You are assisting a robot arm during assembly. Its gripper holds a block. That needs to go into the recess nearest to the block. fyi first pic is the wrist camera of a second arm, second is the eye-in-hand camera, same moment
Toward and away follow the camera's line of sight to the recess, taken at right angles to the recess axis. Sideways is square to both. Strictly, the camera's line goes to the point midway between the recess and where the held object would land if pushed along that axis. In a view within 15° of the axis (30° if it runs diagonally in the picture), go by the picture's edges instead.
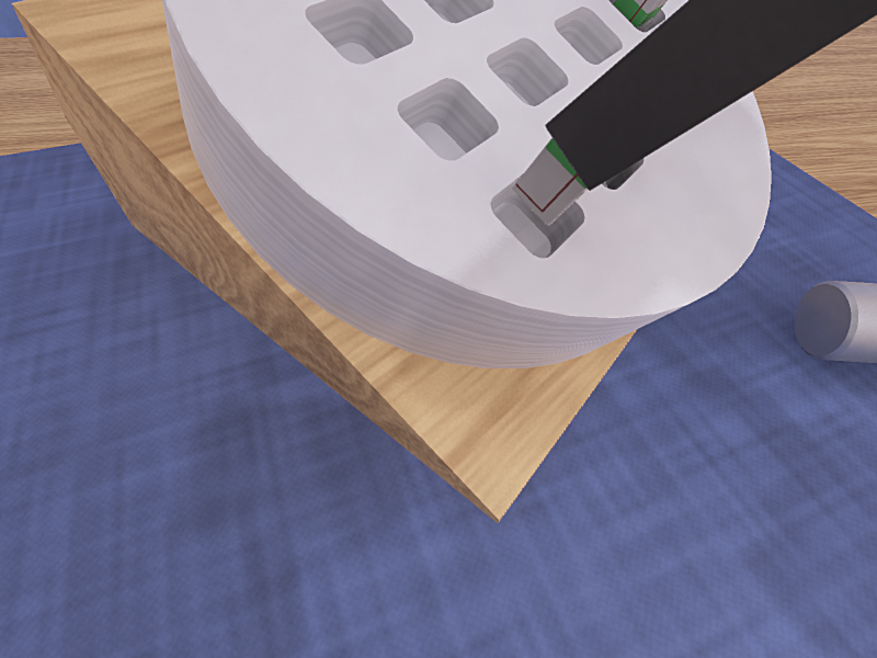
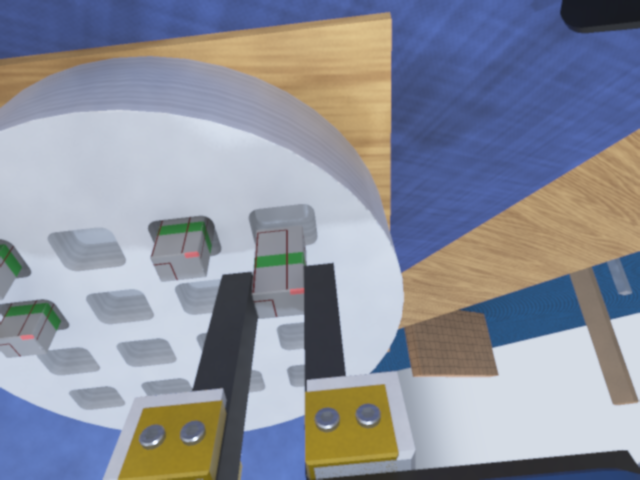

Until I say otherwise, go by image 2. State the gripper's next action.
It's lined up and straight, so guide it straight in.
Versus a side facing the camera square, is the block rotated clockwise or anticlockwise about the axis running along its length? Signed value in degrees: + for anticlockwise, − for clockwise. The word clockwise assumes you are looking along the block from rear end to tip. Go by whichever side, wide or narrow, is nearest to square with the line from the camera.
9
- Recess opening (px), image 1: x=539, y=210
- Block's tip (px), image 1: x=547, y=192
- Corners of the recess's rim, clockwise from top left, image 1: x=483, y=204, x=537, y=162, x=590, y=216, x=541, y=264
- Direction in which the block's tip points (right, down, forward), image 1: [-0.35, 0.36, 0.87]
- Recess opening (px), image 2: x=283, y=227
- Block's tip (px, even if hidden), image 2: x=281, y=239
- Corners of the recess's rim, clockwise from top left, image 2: x=246, y=210, x=313, y=202, x=318, y=244, x=256, y=251
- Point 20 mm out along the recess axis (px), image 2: x=284, y=265
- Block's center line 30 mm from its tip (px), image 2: x=280, y=302
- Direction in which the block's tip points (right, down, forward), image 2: [-0.05, -0.66, 0.75]
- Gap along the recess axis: 4.6 mm
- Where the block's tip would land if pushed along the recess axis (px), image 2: x=281, y=231
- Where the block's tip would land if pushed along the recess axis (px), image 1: x=537, y=203
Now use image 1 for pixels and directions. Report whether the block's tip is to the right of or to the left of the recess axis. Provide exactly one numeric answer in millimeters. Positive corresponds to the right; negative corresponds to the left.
-1.7
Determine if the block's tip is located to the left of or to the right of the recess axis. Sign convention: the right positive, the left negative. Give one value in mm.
-1.7
